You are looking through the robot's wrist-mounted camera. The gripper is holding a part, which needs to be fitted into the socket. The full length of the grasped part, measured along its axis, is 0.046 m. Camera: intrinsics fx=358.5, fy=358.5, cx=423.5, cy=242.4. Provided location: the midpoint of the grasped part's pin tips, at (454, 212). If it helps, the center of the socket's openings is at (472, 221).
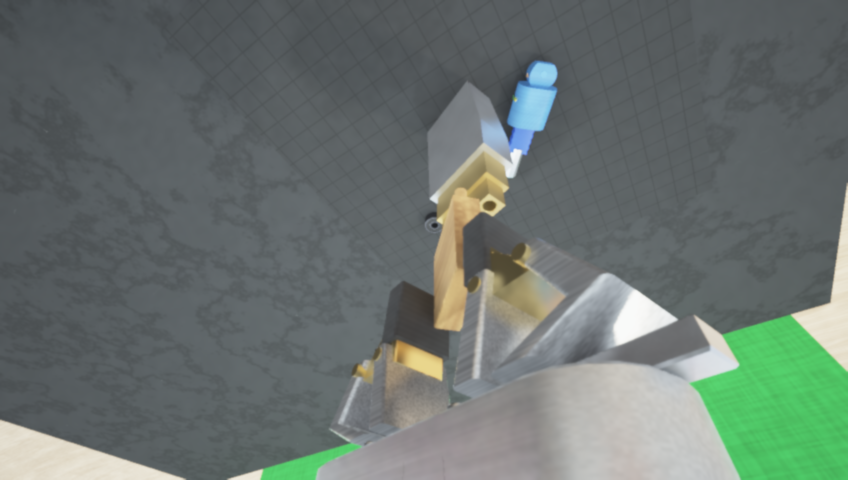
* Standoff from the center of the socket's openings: 0.0032 m
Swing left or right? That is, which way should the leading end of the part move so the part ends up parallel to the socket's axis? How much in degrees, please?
1° right
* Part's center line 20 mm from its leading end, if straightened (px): (454, 246)
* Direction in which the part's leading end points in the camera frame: [0.03, -0.70, 0.71]
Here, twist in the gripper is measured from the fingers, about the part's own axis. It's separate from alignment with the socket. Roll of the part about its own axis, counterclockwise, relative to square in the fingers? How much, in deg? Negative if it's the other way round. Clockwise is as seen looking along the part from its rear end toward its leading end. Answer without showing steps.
26
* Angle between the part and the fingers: 2°
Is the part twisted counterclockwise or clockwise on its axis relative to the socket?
Counterclockwise
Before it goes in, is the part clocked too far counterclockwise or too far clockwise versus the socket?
counterclockwise
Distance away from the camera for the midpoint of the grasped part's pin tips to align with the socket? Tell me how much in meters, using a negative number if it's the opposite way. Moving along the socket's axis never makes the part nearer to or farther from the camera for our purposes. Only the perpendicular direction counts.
0.0085
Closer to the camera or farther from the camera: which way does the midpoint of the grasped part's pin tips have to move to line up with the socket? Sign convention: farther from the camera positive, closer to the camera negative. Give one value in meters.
0.0085
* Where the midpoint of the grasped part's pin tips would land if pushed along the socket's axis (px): (453, 207)
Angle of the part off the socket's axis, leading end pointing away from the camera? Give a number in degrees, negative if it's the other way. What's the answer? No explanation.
0
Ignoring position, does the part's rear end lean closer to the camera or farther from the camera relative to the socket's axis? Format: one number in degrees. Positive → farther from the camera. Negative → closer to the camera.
0
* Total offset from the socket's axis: 0.0114 m
